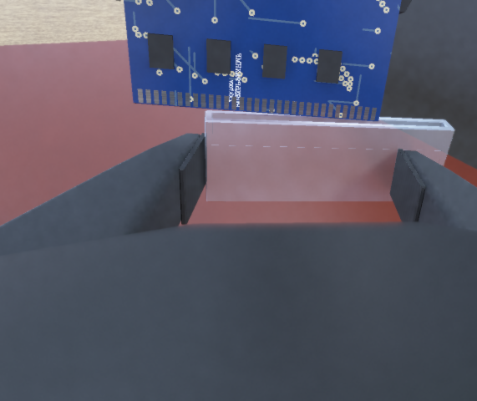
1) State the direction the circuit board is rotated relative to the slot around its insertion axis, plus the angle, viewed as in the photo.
clockwise, 6°
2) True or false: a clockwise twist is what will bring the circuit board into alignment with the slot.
False
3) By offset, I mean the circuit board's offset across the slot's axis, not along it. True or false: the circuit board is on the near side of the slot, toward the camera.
True
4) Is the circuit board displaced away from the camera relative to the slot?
No
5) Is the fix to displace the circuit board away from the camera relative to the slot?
Yes
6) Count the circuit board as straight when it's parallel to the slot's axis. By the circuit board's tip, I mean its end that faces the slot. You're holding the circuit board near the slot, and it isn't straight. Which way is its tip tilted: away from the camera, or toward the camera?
toward
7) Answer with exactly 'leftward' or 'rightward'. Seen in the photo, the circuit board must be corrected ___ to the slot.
rightward
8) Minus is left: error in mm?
-20.8 mm
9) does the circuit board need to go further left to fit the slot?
no
